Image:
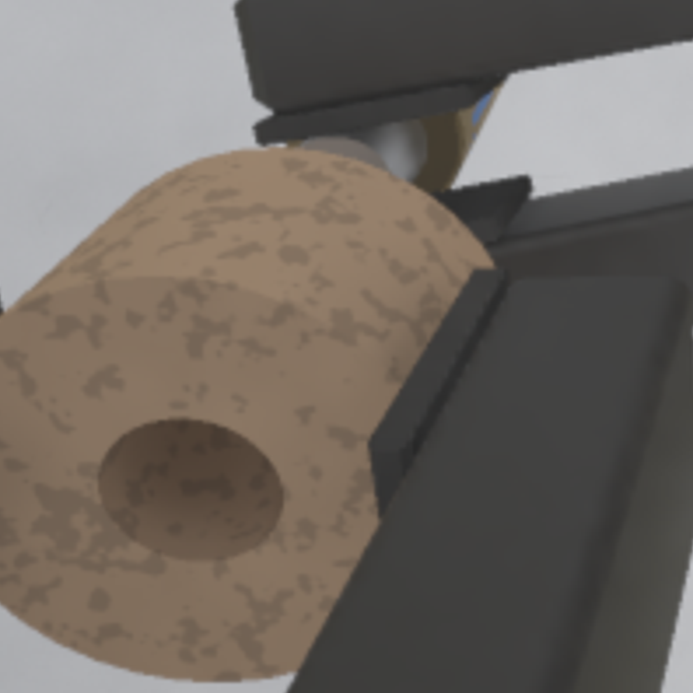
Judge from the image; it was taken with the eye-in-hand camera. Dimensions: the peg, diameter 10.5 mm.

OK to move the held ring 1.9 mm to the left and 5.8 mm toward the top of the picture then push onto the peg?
No. Swing the held ring's tail end 12° to the right and 16° toward the top of the picture, pivoting on its leading end. Then make that move, and push it straight on.
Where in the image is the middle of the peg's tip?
(332, 195)
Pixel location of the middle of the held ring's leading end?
(304, 332)
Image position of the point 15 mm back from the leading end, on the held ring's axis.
(208, 468)
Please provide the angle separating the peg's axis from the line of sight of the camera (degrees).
15°
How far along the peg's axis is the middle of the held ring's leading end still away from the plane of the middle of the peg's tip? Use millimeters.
Can't tell exactly when looking along the axis: roughly 14 to 29 mm. A look from the side would settle it.
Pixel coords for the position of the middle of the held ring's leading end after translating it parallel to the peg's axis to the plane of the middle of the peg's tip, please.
(356, 256)
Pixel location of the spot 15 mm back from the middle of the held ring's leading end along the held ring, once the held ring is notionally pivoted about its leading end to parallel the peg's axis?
(257, 403)
